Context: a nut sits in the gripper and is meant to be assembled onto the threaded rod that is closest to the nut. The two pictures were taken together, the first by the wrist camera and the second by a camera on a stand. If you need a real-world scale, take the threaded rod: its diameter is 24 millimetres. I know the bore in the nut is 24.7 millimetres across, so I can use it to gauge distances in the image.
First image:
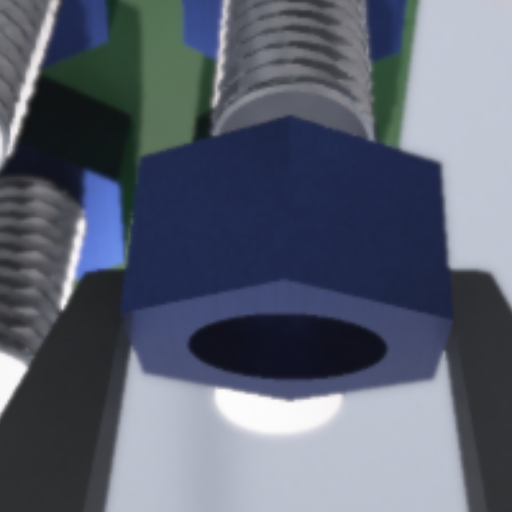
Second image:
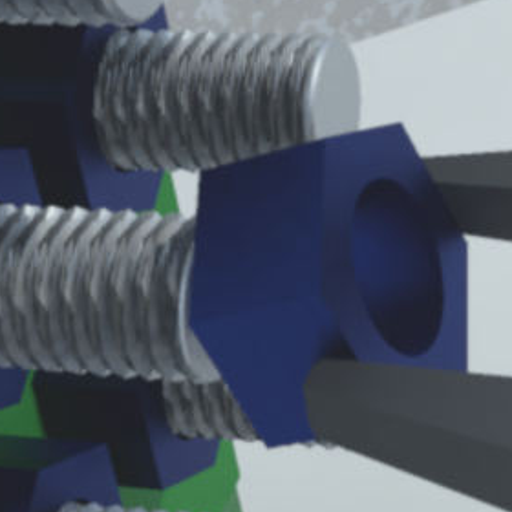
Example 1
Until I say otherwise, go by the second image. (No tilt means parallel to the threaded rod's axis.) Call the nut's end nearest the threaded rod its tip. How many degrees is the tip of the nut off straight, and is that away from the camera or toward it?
11°, away from the camera

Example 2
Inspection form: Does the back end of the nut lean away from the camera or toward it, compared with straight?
The back end leans 11° toward the camera.

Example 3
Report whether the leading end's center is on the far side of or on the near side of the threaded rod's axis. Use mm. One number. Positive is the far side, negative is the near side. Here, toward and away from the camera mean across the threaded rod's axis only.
-0.6

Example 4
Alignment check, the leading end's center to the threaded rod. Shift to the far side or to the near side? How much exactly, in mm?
Far side, 0.6 mm

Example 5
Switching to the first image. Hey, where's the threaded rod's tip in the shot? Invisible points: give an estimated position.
[293, 149]

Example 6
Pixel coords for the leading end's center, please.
[291, 196]

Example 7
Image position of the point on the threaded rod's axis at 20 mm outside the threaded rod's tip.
[292, 262]

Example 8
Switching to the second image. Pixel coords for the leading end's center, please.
[273, 295]

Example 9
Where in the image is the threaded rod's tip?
[222, 299]

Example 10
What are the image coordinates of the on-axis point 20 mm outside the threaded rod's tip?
[356, 308]

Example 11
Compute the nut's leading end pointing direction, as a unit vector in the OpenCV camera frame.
[-0.88, 0.25, 0.40]

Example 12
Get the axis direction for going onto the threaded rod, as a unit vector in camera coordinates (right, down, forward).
[-0.96, -0.02, 0.26]

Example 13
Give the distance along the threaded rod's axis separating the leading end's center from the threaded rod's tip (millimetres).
7.8 mm

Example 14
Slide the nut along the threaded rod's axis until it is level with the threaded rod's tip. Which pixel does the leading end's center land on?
[221, 292]

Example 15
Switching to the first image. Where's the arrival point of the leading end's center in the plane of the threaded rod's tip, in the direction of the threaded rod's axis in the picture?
[292, 155]
